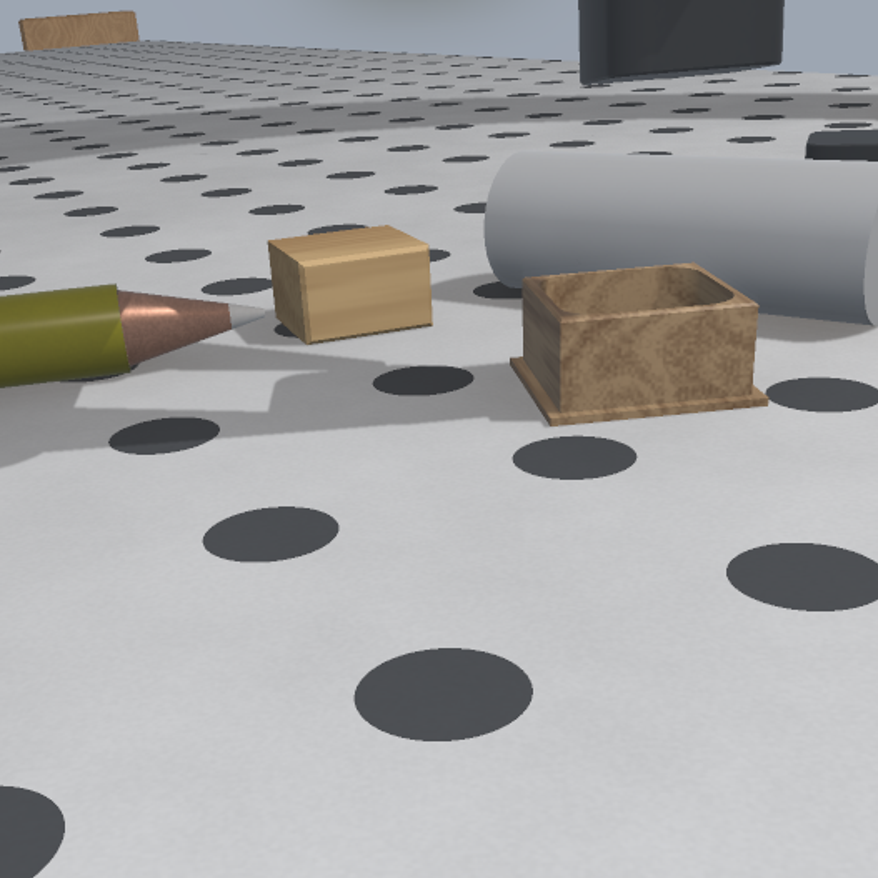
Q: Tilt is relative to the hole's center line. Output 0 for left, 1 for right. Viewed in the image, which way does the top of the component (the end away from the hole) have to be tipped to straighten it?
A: 1
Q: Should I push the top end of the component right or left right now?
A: Right
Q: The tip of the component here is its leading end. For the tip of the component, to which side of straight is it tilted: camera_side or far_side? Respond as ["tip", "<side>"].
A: ["tip", "camera_side"]
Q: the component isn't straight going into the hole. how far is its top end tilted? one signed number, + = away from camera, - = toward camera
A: +6°
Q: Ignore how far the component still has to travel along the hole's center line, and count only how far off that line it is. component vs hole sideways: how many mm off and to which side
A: 5.4 mm, right
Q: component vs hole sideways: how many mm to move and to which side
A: 5.4 mm, left
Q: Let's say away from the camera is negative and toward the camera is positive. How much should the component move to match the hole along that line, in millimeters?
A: -7.7 mm
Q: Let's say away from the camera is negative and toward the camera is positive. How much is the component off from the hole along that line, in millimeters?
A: +7.7 mm
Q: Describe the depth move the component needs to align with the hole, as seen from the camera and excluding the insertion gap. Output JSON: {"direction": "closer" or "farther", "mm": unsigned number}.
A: {"direction": "farther", "mm": 7.7}
